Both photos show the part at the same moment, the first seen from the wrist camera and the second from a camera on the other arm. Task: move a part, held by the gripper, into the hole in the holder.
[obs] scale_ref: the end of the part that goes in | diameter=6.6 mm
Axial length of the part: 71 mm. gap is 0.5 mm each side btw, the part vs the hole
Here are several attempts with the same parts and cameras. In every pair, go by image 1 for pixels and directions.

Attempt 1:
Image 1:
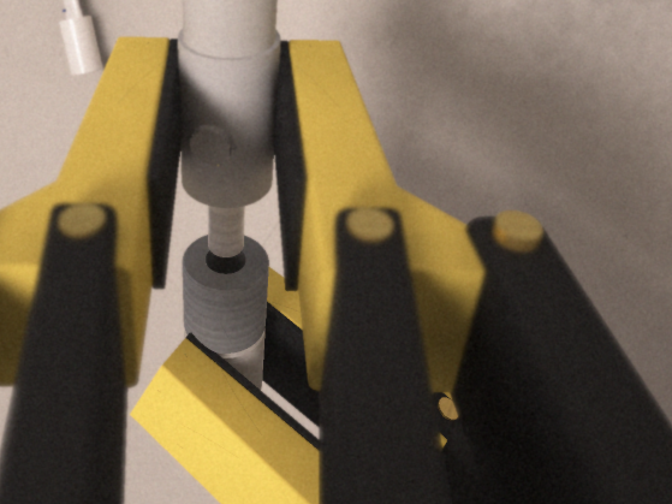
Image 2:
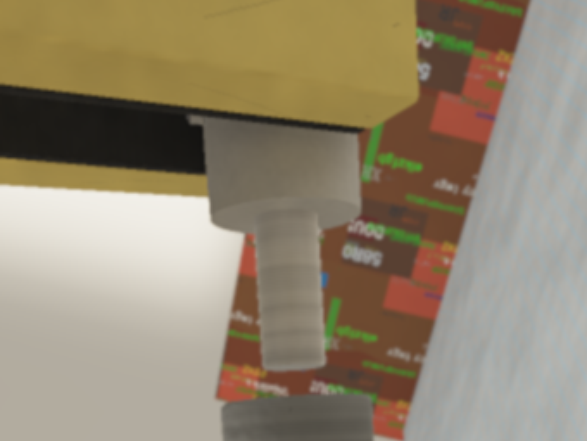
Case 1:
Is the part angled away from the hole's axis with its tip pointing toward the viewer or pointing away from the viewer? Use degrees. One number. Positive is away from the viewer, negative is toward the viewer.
0
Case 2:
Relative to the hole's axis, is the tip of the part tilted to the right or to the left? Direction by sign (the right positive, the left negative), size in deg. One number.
0
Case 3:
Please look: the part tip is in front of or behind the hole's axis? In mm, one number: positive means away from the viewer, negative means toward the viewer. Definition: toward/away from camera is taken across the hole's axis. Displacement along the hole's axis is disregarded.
0
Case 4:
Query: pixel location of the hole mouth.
(225, 259)

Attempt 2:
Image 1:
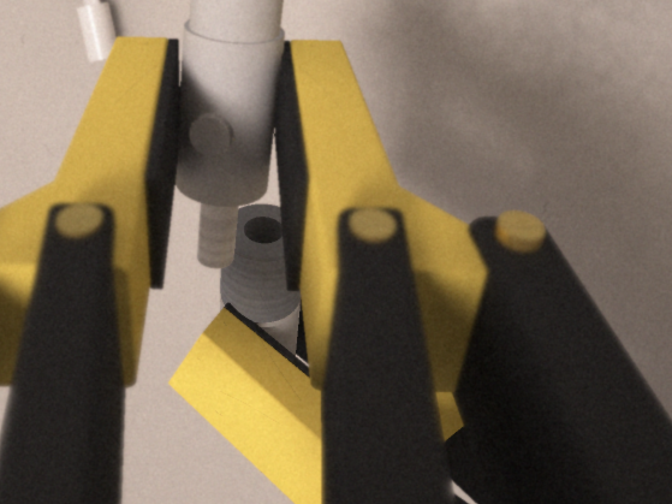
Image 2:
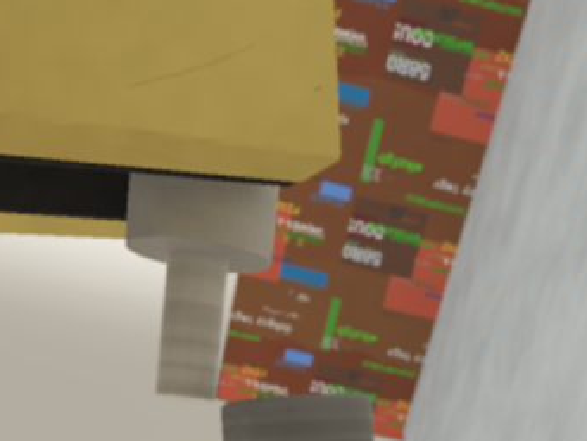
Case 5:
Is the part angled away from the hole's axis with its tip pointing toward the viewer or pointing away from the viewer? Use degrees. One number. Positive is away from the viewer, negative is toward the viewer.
-9
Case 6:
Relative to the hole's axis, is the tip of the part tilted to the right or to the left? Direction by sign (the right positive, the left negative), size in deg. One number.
-3
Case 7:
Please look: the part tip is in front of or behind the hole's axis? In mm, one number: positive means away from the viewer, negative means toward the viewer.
-9
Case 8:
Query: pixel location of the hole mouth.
(263, 229)

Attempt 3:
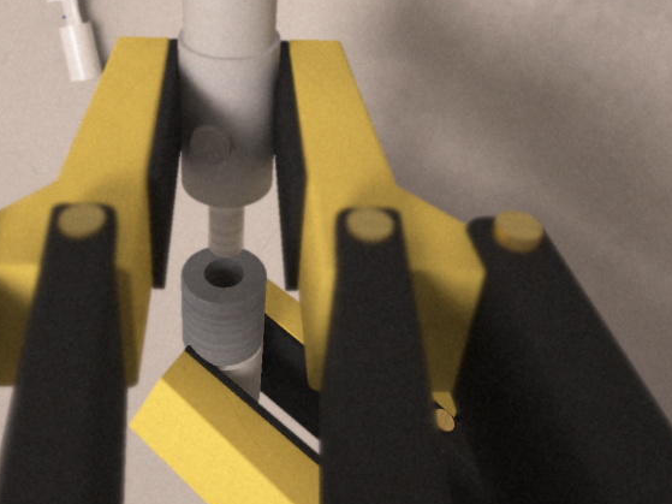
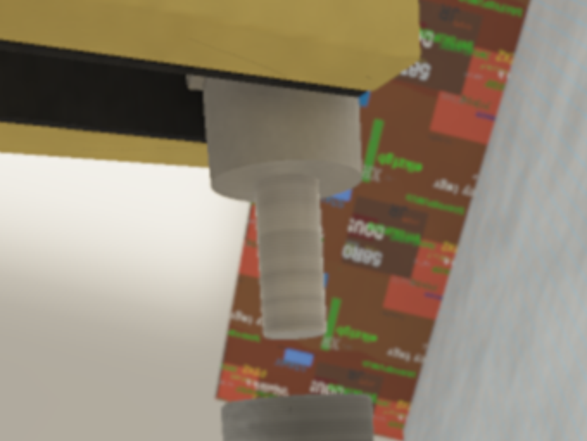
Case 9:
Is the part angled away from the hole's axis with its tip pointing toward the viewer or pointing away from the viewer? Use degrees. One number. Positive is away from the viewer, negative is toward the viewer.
0
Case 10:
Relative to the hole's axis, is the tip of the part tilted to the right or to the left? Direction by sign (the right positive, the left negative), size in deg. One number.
0
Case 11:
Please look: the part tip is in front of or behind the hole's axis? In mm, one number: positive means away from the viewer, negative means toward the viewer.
0
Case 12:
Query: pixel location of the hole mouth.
(224, 273)

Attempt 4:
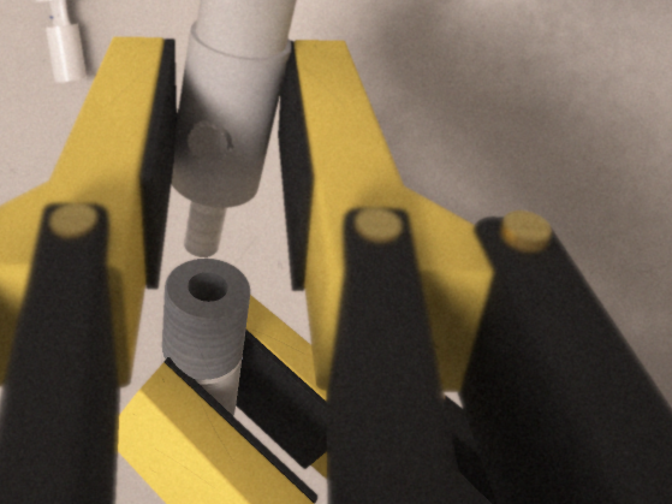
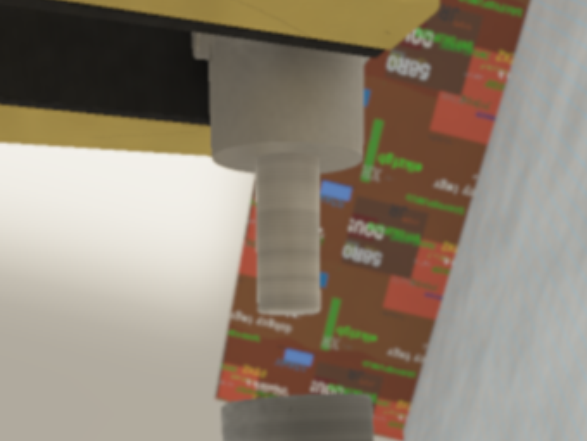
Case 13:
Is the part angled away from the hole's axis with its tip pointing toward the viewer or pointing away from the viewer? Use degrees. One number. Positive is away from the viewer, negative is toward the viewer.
-1
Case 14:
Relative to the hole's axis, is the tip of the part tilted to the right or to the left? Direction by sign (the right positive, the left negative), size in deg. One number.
-5
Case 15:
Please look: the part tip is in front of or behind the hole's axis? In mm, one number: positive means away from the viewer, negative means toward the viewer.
1
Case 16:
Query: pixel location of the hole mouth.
(207, 286)

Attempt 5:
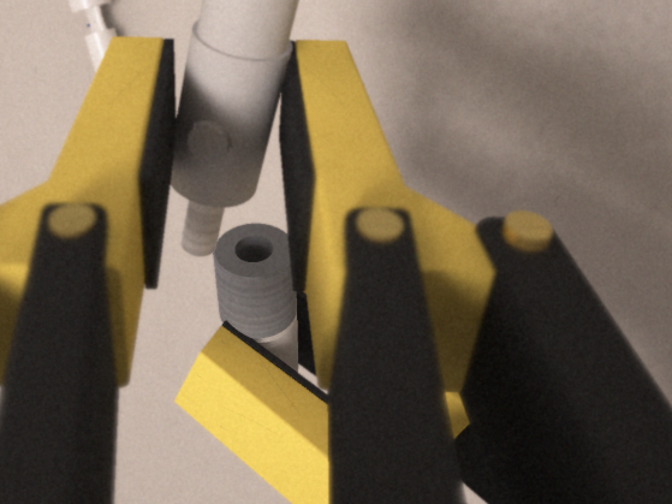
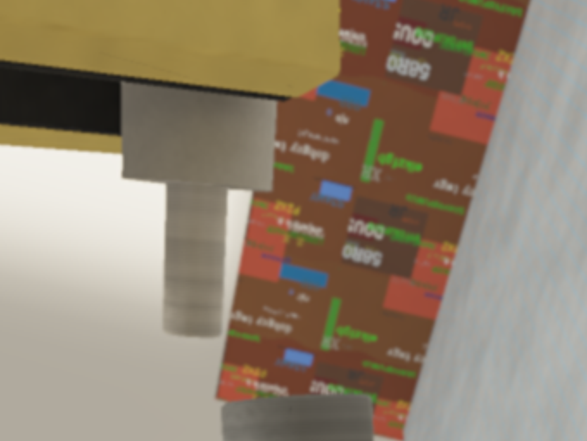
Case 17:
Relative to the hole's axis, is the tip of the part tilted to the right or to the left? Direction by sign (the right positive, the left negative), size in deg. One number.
-14
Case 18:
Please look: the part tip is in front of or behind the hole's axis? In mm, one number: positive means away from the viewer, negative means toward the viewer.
-6
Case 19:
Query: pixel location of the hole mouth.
(253, 248)

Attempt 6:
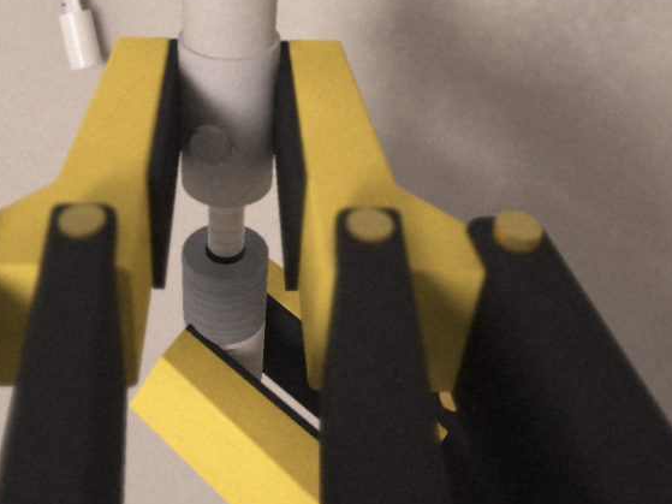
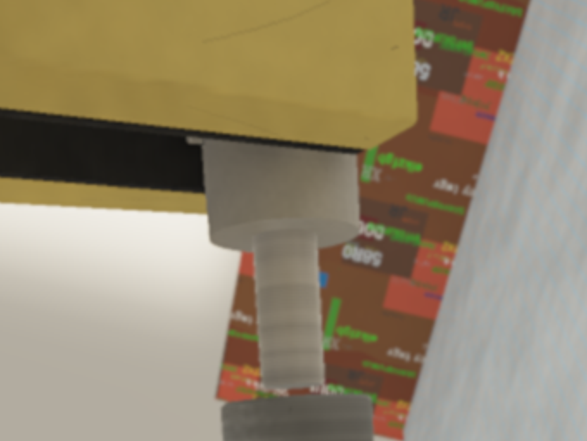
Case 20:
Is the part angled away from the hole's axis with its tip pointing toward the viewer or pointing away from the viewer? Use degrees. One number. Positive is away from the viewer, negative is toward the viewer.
0
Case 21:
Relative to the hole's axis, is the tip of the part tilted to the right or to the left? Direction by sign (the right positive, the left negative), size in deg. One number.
0
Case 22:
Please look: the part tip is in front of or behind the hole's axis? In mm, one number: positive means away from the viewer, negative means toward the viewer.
0
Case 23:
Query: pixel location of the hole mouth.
(225, 250)
